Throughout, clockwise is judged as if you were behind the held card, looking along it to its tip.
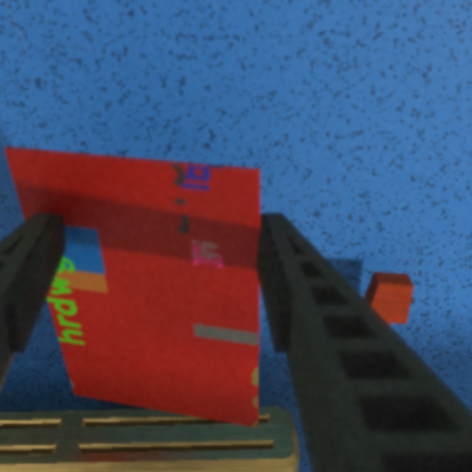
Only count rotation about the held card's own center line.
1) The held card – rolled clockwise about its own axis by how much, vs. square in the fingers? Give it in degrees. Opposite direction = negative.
14

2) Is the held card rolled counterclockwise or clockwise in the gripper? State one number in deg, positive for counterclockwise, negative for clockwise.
-14
